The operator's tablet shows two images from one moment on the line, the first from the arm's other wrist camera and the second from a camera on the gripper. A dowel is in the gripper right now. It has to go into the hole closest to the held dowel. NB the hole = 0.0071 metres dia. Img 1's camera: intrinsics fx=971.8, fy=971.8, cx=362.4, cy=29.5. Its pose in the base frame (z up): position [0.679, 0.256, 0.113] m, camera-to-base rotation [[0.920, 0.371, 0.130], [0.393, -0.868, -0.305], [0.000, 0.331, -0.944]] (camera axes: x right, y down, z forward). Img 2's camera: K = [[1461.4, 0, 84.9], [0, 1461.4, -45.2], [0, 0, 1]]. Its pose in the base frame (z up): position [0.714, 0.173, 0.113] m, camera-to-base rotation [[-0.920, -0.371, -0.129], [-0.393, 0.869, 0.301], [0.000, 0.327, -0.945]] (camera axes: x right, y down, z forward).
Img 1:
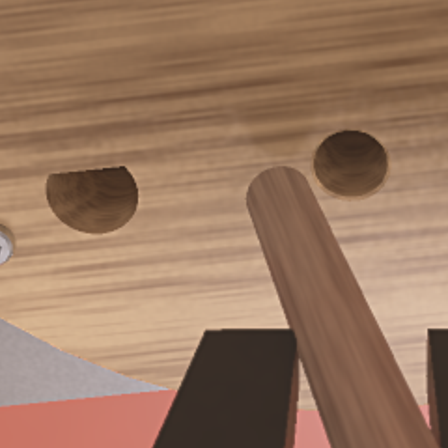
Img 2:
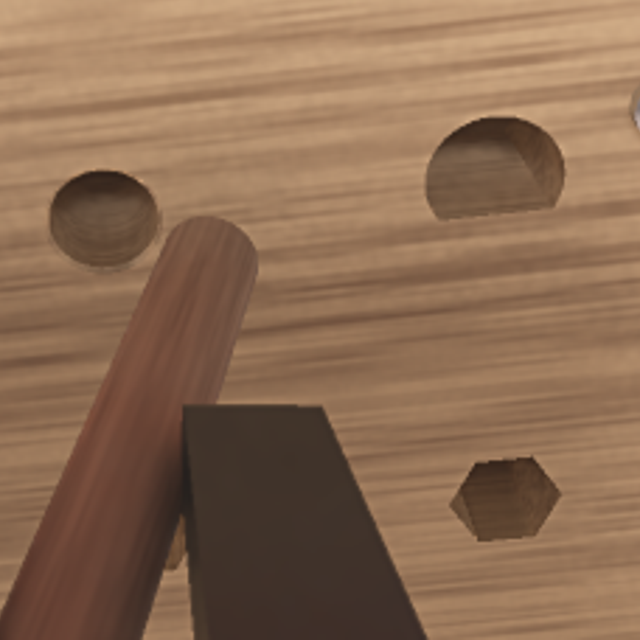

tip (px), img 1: (278, 195)
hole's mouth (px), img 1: (350, 165)
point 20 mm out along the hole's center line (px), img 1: (347, 287)
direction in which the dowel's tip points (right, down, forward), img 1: [-0.27, -0.31, 0.91]
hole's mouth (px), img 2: (103, 221)
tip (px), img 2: (210, 259)
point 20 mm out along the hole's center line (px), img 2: (108, 415)
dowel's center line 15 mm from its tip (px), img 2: (154, 408)
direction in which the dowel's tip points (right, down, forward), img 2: [0.27, -0.33, 0.90]
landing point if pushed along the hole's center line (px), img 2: (204, 216)
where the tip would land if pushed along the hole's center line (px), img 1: (282, 168)

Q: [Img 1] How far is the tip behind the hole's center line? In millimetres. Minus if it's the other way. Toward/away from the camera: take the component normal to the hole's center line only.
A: +1.0

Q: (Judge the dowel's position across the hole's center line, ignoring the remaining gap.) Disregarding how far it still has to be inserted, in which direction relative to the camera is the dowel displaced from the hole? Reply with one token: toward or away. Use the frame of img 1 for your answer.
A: away

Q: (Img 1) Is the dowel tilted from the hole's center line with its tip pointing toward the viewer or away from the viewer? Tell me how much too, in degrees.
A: 2° away

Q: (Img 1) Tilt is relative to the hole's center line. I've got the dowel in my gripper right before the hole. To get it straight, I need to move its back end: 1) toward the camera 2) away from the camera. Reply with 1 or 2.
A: 2
